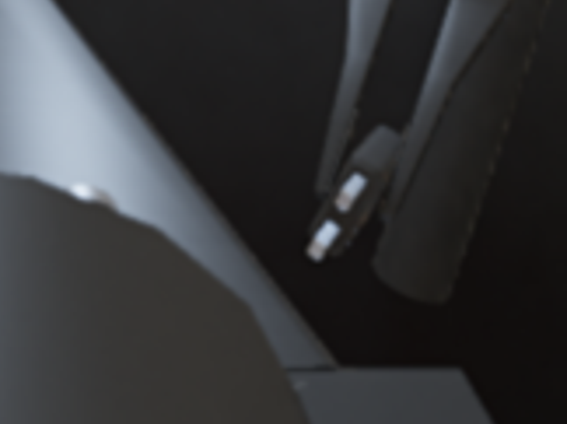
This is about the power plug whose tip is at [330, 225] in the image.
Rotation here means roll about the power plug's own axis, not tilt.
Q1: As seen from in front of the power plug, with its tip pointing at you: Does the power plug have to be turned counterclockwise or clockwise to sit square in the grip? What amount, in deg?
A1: counterclockwise, 18°
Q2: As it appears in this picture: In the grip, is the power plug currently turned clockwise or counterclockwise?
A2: clockwise
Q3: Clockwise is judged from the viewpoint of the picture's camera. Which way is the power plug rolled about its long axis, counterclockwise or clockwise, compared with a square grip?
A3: clockwise
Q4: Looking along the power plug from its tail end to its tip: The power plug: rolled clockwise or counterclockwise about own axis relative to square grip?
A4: counterclockwise
